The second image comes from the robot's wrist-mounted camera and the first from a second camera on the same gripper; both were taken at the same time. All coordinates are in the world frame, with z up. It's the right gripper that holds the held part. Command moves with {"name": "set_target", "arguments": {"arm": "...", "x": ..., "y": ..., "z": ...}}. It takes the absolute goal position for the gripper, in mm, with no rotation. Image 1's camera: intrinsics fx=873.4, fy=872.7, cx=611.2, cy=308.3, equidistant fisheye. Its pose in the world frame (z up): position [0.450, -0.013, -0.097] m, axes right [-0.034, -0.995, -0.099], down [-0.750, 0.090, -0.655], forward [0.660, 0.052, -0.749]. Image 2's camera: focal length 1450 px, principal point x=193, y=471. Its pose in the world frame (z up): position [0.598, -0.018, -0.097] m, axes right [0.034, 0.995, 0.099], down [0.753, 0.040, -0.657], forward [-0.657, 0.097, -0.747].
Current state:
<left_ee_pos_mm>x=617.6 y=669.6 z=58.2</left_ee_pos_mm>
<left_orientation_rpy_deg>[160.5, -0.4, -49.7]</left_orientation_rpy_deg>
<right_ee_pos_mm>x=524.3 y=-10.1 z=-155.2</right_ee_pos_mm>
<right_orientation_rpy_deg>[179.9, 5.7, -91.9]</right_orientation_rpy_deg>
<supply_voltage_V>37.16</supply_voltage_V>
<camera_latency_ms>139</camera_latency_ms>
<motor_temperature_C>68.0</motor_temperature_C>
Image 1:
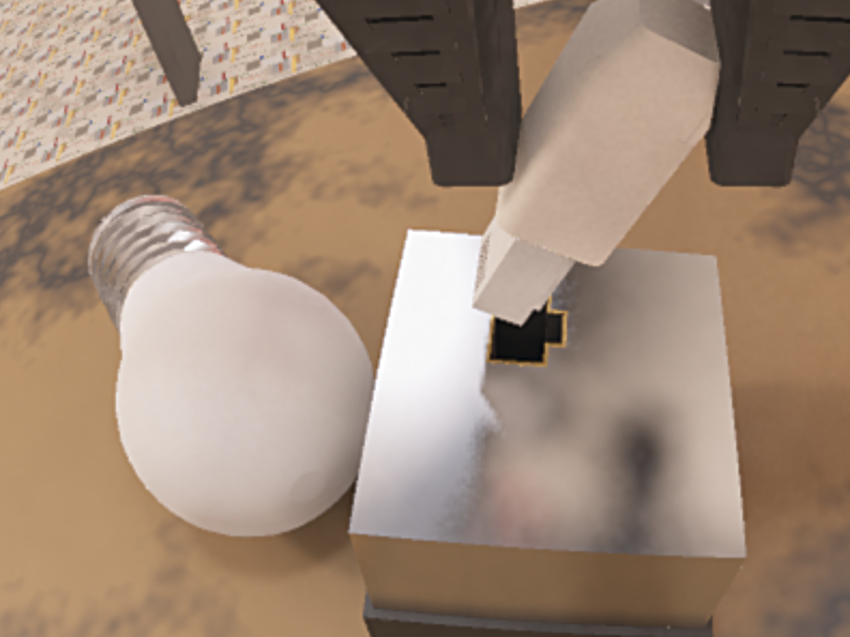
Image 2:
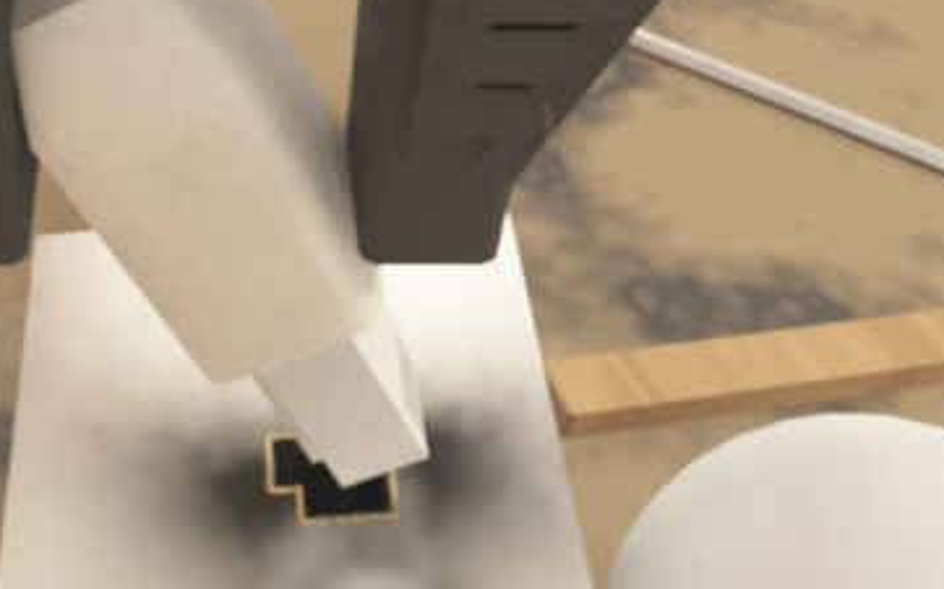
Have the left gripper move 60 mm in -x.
{"name": "set_target", "arguments": {"arm": "left", "x": 557.6, "y": 669.6, "z": 58.2}}

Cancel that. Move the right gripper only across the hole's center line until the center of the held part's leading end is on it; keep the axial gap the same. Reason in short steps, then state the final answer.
Now at x=524.3 y=-10.1 z=-155.2
Move by x=-1.7 y=-2.7 z=-0.6
x: 524.3 - 1.7 = 522.6
y: -10.1 - 2.7 = -12.8
z: -155.2 - 0.6 = -155.8
=> {"name": "set_target", "arguments": {"arm": "right", "x": 522.6, "y": -12.8, "z": -155.8}}
